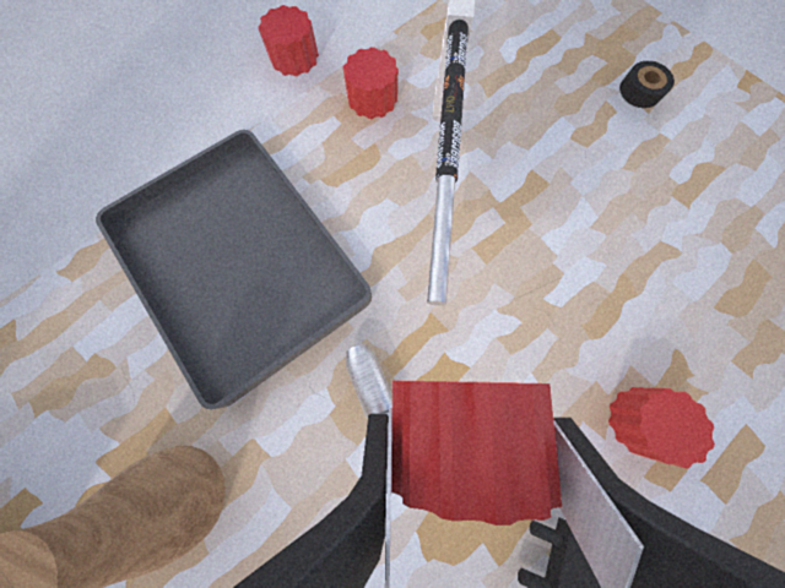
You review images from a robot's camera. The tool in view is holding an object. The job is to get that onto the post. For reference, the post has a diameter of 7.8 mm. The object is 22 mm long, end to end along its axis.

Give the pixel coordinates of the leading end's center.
(467, 381)
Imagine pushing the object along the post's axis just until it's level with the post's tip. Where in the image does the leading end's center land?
(473, 261)
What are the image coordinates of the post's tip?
(436, 303)
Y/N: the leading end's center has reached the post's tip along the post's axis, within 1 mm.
no
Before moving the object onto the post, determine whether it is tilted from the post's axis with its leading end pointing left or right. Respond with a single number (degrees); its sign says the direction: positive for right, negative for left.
-5
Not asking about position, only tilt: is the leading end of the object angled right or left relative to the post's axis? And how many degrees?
left, 5°
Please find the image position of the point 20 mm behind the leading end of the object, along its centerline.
(470, 478)
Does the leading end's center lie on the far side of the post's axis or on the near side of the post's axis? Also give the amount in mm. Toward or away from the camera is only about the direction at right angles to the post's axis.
near side, 47 mm
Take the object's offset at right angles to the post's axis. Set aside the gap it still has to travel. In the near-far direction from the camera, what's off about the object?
It's too near the camera.
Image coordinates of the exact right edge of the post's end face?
(446, 304)
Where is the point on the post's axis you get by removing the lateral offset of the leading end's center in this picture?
(430, 380)
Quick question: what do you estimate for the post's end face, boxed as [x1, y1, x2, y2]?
[426, 300, 446, 305]
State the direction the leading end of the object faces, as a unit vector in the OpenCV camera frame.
[0.02, -0.97, 0.25]
